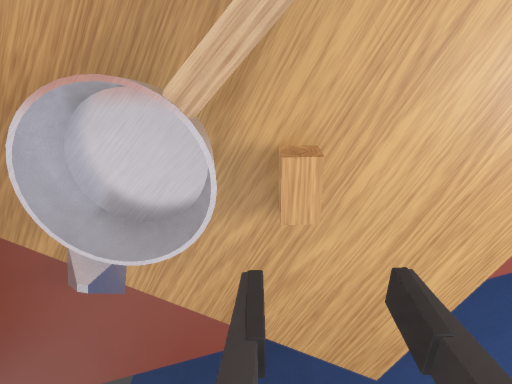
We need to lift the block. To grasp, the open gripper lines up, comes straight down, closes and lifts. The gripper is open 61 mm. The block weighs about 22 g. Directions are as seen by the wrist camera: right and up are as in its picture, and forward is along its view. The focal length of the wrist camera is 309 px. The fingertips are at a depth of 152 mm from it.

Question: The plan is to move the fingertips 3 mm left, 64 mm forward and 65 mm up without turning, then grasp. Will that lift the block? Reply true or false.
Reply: true
